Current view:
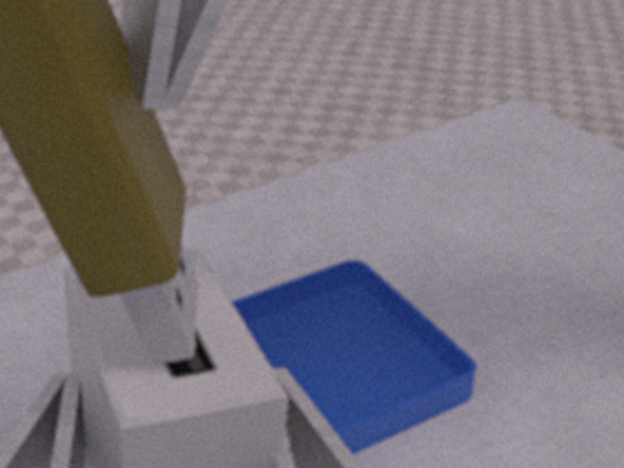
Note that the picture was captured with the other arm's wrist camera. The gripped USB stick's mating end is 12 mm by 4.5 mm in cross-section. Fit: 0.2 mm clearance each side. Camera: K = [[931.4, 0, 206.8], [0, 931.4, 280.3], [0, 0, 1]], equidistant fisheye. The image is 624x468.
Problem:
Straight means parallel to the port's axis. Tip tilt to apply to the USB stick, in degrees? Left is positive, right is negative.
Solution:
+19°
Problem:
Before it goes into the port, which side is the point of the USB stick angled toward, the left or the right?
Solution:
It's angled toward the right.
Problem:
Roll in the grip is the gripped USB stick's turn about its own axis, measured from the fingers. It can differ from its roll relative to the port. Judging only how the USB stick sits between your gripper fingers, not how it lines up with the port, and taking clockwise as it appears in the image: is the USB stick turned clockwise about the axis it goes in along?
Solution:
Yes
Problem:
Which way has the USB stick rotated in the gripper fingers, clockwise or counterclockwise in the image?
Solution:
Clockwise
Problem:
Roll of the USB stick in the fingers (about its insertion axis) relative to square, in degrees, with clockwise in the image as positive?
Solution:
21°
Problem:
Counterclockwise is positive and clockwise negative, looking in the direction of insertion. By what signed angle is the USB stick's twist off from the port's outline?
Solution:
-22°
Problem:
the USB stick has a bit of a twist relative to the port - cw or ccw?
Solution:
cw
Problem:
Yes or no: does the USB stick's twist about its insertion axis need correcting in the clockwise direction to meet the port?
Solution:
No
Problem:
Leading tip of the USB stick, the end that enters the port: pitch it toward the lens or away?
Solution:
Toward the lens
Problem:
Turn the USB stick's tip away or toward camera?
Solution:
toward
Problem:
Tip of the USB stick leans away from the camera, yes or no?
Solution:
Yes
